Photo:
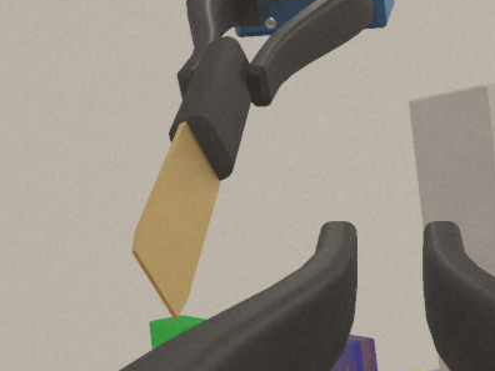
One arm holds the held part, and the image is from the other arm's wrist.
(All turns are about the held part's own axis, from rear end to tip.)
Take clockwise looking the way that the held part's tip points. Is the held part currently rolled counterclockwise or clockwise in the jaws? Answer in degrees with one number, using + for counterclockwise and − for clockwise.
-17
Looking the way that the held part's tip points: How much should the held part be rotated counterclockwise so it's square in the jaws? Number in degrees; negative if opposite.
17
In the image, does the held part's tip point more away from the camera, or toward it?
Toward
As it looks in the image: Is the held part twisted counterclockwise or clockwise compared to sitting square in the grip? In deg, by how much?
Counterclockwise, 17 degrees
